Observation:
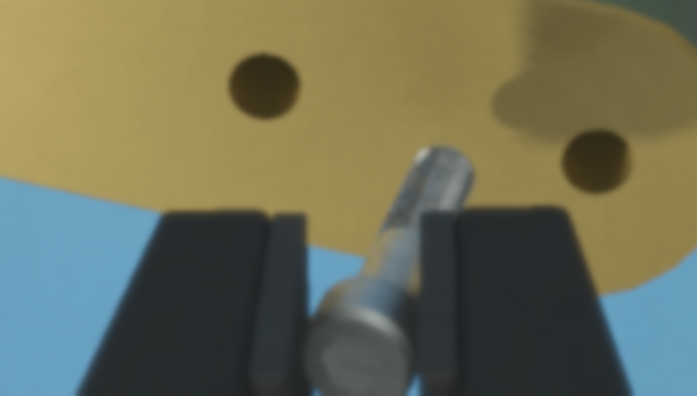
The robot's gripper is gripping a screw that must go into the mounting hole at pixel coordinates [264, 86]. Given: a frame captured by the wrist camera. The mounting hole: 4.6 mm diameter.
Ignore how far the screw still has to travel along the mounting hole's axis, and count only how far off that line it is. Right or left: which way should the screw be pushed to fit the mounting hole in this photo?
It should be pushed to the left.
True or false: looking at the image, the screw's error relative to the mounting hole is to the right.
True
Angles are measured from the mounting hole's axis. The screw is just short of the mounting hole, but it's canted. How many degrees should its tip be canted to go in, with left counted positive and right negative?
+13.1°
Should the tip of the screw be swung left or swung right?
It should be swung left.
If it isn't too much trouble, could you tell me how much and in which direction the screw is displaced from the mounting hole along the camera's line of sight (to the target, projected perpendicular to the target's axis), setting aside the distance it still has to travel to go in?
2.3 mm away from the camera
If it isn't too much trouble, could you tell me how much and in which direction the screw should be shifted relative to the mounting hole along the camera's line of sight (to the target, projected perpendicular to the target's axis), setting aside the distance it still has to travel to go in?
2.3 mm toward the camera
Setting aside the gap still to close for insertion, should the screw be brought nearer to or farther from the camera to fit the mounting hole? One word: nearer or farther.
nearer
